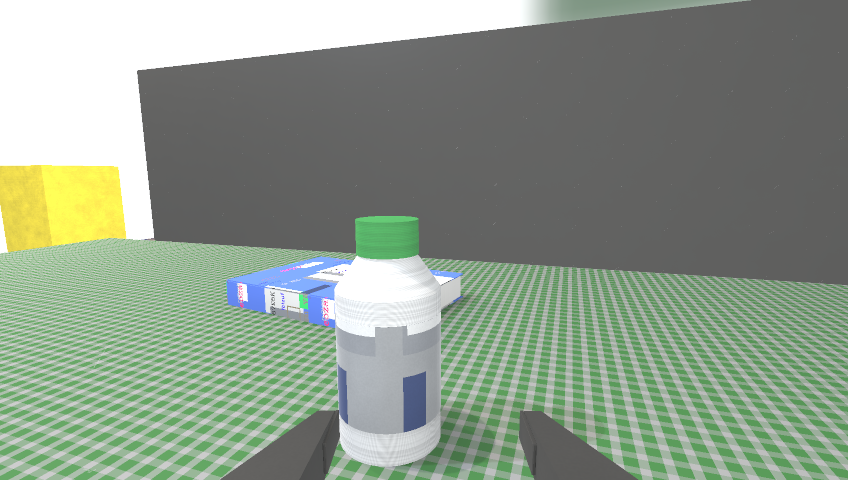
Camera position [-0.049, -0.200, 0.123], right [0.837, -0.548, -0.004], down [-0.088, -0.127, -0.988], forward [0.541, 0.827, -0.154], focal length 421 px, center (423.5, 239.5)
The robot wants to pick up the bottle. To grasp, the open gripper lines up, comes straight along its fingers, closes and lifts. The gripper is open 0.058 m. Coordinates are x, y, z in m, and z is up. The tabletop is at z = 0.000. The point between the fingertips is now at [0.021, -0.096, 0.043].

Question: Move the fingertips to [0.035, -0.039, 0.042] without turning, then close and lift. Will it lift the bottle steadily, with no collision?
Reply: Yes.

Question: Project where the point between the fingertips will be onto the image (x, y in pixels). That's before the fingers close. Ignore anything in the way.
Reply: [384, 354]

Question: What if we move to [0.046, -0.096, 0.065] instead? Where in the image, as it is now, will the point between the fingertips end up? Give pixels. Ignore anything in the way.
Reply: [489, 341]

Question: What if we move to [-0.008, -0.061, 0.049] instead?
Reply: [306, 386]

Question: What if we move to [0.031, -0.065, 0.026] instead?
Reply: [405, 417]
